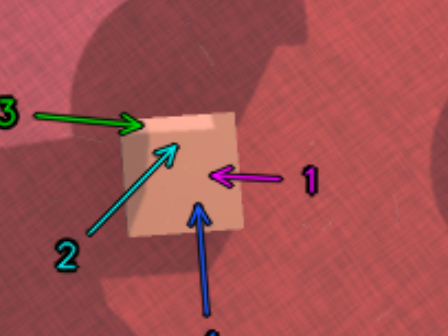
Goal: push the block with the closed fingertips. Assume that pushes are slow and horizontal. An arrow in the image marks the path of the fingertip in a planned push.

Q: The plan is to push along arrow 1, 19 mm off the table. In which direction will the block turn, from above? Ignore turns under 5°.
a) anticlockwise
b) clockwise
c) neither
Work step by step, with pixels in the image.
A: The push goes from (280, 179) to (213, 175).
In the image, it goes mostly left.
The center of mass is at (178, 177).
The push's line passes through the center of mass.
Pushing left, through the center of mass, slides it with almost no turn.
Answer: c
